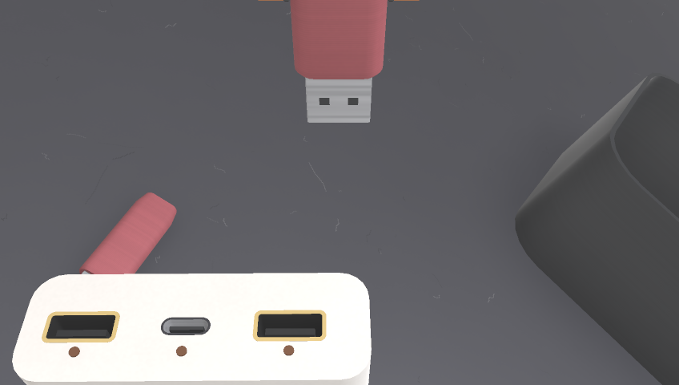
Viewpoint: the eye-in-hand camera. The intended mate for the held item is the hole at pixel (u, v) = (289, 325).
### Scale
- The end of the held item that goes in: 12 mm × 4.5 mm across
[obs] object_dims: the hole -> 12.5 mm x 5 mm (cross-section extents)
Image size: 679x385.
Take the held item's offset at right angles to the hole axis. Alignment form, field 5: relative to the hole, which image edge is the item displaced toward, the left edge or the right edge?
Right edge
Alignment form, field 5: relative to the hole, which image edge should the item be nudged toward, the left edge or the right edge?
Left edge
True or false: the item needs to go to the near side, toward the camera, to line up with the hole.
True
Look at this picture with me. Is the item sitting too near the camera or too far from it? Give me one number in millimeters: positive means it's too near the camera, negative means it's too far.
-31 mm
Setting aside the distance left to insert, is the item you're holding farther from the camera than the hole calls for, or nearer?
Farther
